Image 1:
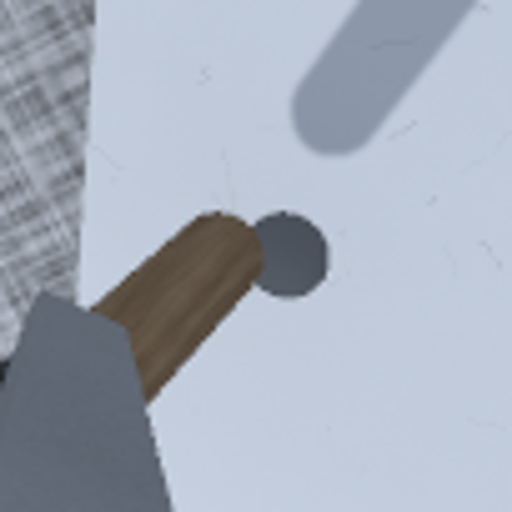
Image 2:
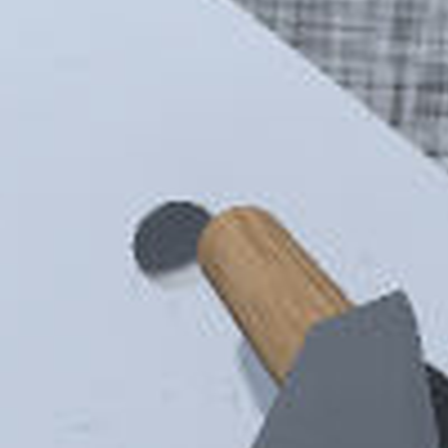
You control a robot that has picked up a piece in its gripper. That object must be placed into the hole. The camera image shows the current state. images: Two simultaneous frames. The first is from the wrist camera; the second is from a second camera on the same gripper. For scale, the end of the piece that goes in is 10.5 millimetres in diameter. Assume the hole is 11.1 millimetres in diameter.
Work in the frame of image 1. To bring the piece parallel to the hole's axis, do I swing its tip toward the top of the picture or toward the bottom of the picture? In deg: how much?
0°
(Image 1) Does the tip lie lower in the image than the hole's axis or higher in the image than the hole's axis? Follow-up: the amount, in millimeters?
3.0 mm higher
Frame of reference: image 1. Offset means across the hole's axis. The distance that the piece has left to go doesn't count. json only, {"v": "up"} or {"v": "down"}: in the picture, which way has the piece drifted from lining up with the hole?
{"v": "up"}
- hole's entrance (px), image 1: x=285, y=255
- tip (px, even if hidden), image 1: x=221, y=254
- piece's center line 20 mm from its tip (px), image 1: x=170, y=304
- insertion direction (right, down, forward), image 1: [0.30, -0.30, 0.91]
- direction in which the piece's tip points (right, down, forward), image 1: [0.29, -0.30, 0.91]
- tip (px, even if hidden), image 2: x=242, y=250
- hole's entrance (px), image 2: x=179, y=245
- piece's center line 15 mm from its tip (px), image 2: x=272, y=288
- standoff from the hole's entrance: 12.0 mm
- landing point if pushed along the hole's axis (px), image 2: x=220, y=224
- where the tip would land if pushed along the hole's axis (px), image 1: x=248, y=228
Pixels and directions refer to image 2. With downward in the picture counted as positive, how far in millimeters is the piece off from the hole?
-2.2 mm
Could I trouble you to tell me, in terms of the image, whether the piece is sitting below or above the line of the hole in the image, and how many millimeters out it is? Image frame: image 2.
Above, 2.2 mm
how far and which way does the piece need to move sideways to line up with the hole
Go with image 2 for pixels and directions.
5.2 mm left
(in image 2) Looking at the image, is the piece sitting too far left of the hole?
No
